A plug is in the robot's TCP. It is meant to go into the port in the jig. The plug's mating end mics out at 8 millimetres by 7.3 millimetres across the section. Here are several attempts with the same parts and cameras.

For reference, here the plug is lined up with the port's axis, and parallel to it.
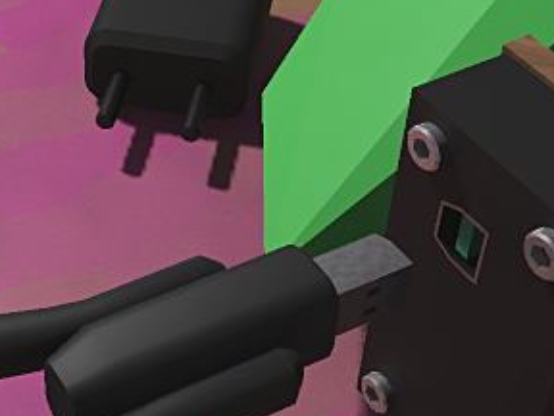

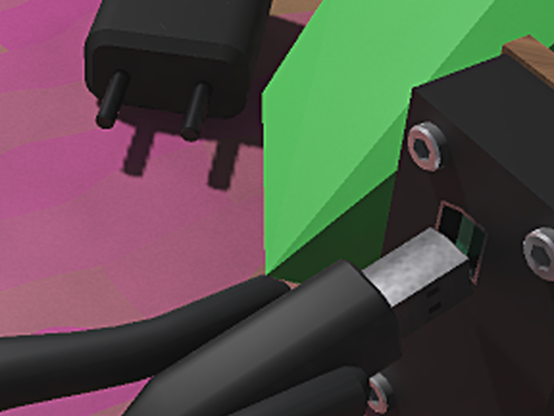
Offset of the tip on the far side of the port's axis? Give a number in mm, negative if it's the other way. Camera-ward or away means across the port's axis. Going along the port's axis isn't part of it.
-1.2
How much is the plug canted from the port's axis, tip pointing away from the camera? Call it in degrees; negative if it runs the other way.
-13

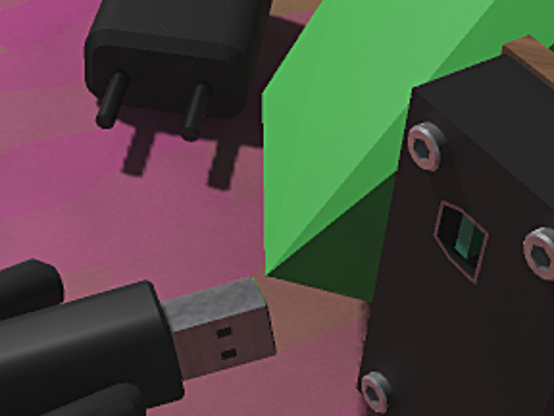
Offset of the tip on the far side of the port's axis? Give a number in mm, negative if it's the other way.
-2.0
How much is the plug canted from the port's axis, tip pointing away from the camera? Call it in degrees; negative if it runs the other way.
-17

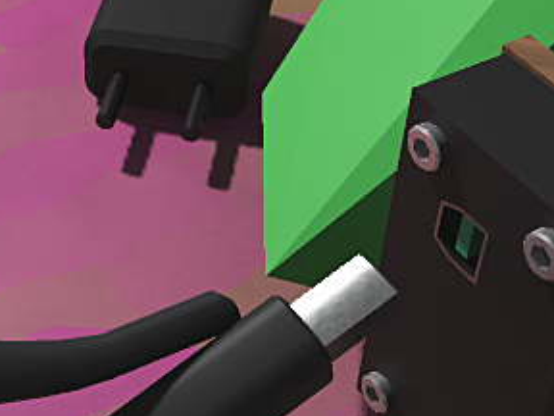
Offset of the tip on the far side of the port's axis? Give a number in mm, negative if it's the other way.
5.3
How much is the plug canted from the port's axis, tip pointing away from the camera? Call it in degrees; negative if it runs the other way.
-16

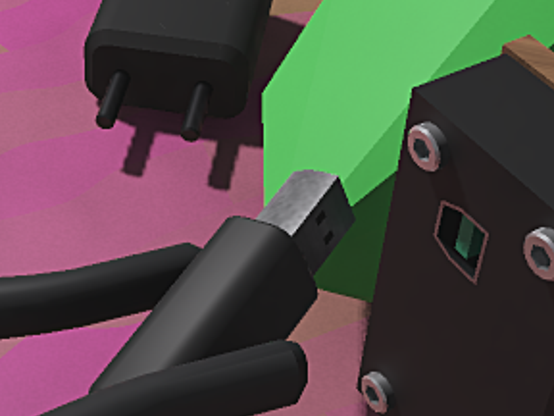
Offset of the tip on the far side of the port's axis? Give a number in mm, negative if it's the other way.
2.3
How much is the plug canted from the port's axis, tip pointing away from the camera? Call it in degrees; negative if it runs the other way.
6

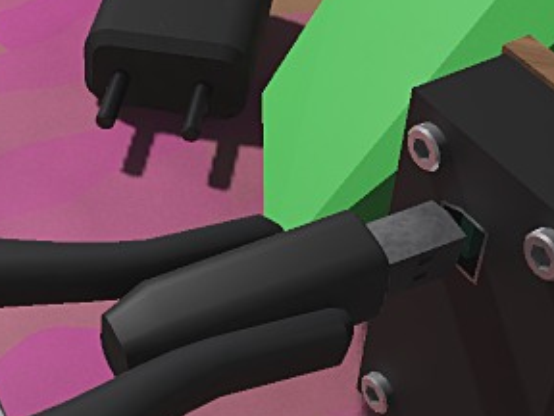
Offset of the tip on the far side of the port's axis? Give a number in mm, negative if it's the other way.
1.7
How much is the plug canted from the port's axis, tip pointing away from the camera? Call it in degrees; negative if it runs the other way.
-4

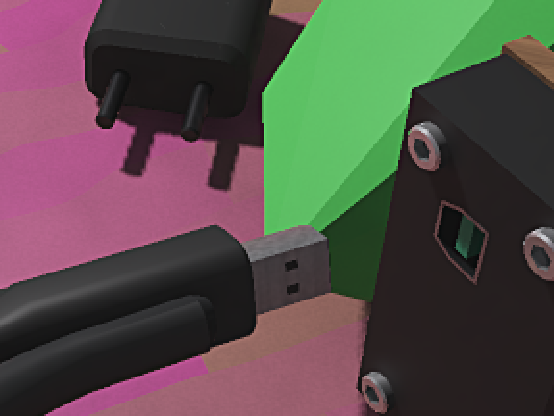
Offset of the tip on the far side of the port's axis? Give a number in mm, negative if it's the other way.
9.8
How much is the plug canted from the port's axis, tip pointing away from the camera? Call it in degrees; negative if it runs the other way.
-2
